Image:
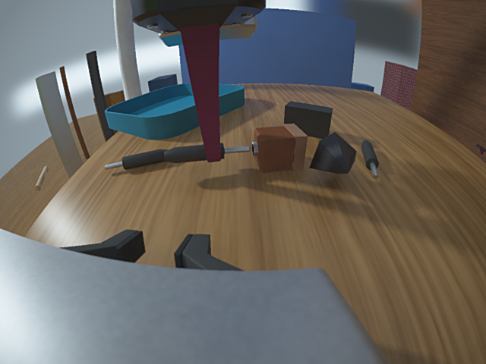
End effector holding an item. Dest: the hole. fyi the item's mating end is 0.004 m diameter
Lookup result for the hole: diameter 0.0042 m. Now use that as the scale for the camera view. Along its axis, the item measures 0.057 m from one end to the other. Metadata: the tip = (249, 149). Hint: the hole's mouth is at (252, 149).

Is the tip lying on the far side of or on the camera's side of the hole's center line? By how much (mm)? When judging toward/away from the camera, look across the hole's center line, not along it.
Can't tell exactly from this view: probably between 2.0 mm to the camera's side and 14.0 mm to the far side. A closer look or another angle would help.
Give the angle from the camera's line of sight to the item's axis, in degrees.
78
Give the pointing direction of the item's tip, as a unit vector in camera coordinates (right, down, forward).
[0.98, -0.10, 0.17]
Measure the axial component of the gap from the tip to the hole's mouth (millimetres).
2.0
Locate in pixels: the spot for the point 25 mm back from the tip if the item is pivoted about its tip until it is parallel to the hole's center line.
(213, 153)
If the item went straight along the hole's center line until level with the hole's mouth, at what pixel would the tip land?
(252, 148)
